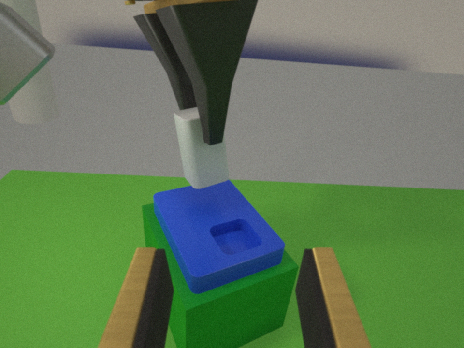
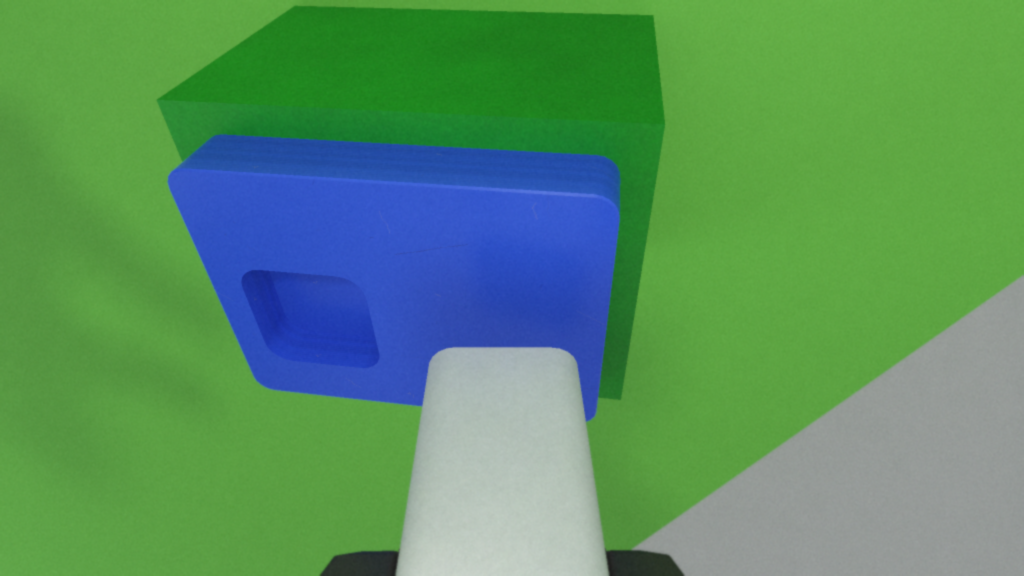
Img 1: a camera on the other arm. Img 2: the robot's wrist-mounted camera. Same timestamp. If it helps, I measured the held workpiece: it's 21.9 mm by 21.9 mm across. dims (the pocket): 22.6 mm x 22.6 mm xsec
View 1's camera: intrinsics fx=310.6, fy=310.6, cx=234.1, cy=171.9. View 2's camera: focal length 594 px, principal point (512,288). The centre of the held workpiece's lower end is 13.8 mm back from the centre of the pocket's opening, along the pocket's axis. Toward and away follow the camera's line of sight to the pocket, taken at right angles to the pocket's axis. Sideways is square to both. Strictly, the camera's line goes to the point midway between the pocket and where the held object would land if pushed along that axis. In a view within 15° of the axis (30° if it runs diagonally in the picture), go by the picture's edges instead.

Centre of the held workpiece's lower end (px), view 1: (206,177)
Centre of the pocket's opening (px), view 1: (235,235)
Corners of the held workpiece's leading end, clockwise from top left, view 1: (184,176), (216,167), (230,179), (196,190)
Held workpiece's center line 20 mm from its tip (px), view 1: (202,146)
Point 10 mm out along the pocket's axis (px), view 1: (237,220)
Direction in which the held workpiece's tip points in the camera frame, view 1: [0.09, 0.89, 0.44]
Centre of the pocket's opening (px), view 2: (312,321)
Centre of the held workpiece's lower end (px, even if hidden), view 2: (503,400)
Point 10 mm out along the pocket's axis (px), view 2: (289,362)
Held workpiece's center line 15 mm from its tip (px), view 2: (502,481)
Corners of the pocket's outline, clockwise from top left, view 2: (234,267), (361,278), (383,370), (271,358)
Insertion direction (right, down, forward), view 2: [0.15, -0.64, 0.75]
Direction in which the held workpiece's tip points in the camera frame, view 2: [-0.01, -0.56, 0.83]
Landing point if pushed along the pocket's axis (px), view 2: (515,337)
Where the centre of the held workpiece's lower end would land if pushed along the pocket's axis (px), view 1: (206,196)

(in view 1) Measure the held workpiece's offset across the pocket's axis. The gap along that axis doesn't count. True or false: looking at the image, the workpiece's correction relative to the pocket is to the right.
True

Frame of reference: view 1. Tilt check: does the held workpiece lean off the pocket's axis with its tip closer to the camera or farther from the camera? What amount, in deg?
5° closer

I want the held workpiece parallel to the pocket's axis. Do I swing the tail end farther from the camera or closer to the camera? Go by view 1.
Closer

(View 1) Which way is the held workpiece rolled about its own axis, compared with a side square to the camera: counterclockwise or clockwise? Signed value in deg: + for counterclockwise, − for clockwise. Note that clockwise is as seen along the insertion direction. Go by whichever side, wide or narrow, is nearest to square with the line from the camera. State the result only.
18

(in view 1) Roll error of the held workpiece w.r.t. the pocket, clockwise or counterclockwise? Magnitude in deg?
1° clockwise

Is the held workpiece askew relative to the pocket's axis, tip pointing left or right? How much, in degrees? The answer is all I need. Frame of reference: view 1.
10° right

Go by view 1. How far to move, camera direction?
32 mm toward the camera.

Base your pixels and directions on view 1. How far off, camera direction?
32 mm too far from the camera.

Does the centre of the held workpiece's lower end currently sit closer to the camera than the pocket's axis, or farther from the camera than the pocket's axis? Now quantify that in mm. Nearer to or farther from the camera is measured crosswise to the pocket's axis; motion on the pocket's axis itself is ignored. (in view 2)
15 mm closer

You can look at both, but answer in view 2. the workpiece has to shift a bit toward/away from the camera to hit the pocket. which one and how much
away, 15 mm
